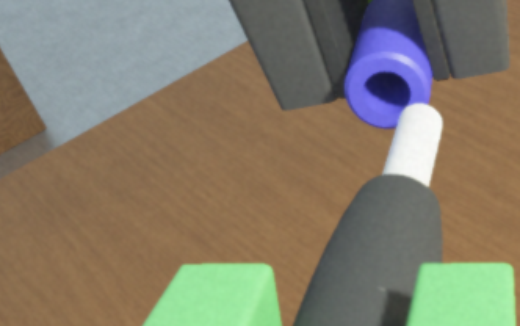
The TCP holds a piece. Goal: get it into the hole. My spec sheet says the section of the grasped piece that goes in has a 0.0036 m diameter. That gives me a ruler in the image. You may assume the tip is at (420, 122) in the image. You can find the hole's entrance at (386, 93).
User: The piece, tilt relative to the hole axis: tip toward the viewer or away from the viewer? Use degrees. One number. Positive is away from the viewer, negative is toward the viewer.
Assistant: -1
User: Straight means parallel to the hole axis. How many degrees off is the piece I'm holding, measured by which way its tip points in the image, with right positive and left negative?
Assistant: 3°
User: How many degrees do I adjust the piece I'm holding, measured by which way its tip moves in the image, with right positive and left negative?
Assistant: -3°
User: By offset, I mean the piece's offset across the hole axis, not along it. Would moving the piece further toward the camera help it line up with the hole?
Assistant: Yes
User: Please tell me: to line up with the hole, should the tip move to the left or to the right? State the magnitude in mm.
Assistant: 3.2 mm left
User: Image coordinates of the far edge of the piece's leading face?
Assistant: (417, 141)
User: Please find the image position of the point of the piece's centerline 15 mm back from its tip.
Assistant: (396, 215)
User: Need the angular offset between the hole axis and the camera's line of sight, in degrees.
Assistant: 25
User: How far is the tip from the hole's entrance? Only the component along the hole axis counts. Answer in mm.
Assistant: 2.2 mm
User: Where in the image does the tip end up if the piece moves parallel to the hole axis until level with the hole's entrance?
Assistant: (422, 110)
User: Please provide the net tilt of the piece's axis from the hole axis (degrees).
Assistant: 3
